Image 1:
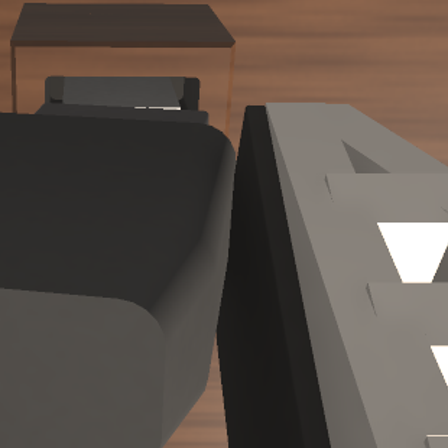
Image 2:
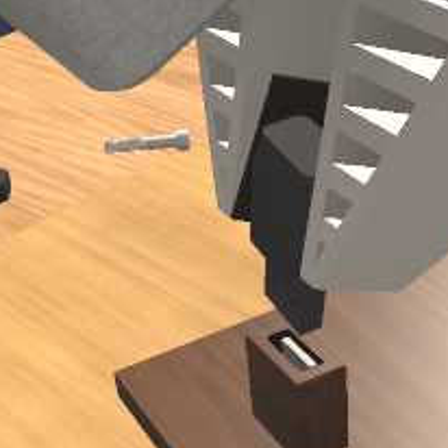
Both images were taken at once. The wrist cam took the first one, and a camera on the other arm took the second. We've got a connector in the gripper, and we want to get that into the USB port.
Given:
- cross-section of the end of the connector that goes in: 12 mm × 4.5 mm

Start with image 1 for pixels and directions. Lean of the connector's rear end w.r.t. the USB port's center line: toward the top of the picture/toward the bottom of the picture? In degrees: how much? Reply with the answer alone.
0°
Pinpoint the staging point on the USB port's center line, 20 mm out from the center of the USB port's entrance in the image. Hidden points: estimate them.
[133, 190]
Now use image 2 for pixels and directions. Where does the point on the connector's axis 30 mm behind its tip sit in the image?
[304, 168]
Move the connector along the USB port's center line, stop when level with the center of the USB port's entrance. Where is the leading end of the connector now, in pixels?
[294, 350]
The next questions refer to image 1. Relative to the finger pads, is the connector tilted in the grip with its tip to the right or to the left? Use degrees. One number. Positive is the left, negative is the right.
-11
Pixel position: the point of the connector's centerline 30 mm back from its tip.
[14, 328]
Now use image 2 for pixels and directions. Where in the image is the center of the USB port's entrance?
[294, 349]
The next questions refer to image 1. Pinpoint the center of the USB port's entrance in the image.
[121, 106]
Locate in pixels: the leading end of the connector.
[124, 136]
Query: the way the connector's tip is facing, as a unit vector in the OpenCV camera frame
[0.20, -0.45, 0.87]
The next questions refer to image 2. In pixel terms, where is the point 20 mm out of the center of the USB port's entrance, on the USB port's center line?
[288, 253]
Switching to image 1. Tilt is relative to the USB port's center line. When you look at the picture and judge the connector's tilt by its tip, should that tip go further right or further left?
The tip should go further left.
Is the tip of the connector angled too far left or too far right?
Too far right
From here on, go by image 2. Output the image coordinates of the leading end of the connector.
[292, 310]
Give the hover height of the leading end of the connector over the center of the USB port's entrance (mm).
8.6 mm
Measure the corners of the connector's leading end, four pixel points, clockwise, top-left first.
[263, 293], [285, 284], [322, 328], [299, 337]
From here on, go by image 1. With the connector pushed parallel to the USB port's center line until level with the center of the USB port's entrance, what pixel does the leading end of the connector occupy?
[120, 106]
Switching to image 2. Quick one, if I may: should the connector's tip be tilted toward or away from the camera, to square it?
Toward
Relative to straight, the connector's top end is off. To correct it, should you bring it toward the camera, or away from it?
away
